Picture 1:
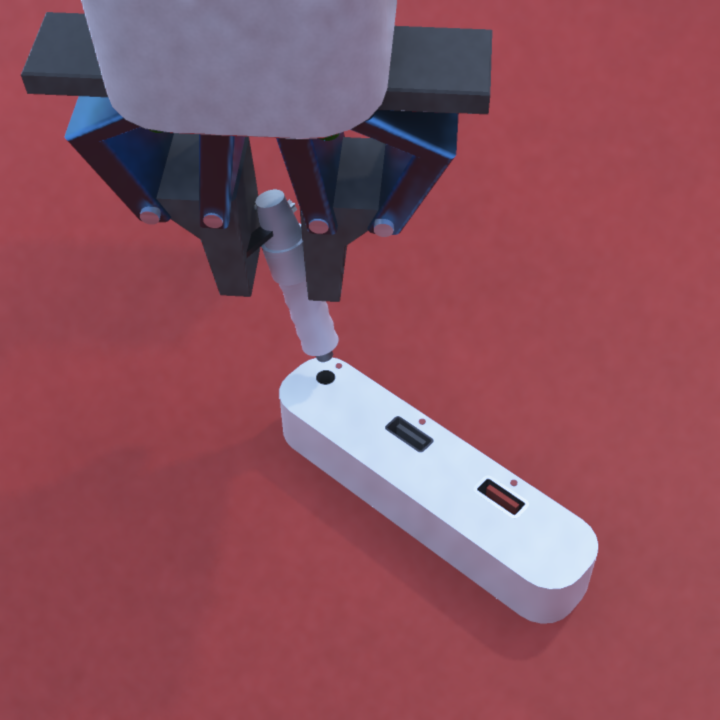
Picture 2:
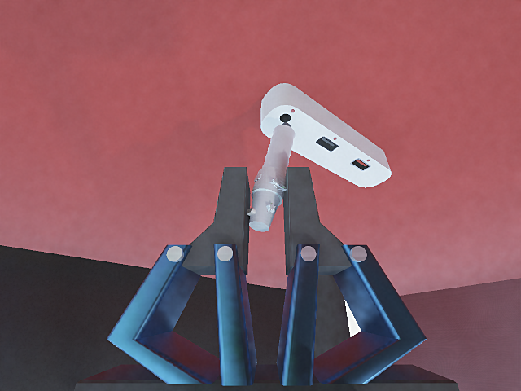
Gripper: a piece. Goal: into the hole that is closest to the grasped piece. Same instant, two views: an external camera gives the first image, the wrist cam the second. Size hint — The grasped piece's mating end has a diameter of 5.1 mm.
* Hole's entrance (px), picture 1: (325, 377)
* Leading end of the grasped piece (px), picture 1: (324, 356)
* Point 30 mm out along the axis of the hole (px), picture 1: (321, 304)
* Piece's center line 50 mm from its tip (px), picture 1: (276, 218)
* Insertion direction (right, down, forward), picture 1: [0.01, 0.67, 0.75]
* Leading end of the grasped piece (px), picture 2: (286, 126)
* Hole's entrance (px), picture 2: (285, 118)
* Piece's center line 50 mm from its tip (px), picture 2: (262, 212)
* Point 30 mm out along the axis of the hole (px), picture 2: (288, 163)
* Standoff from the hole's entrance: 7.7 mm
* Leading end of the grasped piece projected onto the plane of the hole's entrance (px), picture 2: (285, 116)
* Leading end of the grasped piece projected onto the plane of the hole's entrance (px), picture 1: (325, 374)

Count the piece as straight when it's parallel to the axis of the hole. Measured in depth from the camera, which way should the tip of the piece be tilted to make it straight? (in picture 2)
Toward the camera

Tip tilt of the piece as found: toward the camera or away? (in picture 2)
As found, the tip is tilted 4.5° away from the camera.

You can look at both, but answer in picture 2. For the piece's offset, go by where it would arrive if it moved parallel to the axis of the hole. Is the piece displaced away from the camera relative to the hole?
No

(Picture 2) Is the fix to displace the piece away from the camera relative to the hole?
Yes

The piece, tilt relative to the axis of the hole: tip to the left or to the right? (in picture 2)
Right

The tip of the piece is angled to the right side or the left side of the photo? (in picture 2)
It is angled to the right side.

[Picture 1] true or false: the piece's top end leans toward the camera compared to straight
false

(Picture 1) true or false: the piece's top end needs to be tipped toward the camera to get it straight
true

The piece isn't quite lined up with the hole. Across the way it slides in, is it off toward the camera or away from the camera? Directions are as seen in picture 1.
away

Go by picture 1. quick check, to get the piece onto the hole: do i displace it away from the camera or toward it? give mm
toward the camera, 1.3 mm
